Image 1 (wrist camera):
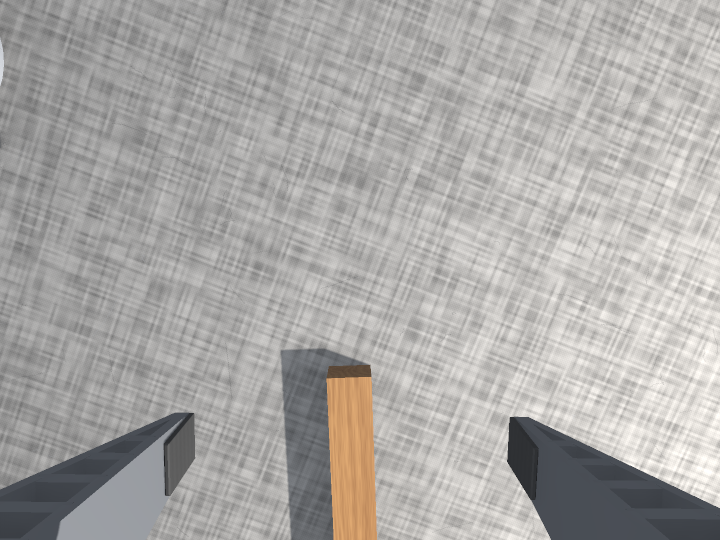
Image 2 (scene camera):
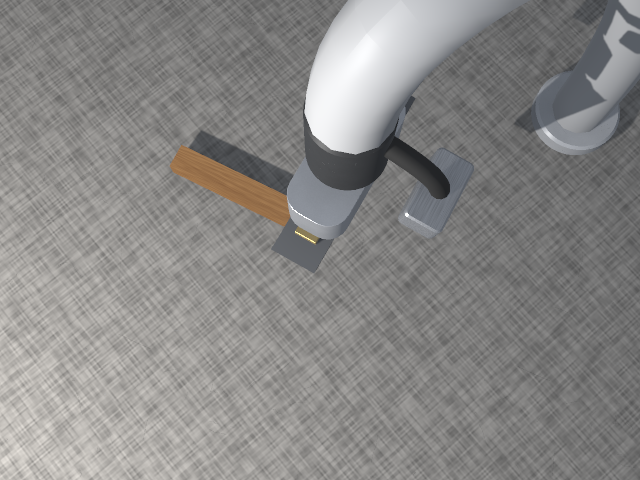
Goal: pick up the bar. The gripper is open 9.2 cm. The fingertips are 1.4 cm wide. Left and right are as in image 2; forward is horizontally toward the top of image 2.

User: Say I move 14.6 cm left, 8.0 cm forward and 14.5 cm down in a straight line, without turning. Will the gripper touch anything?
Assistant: No
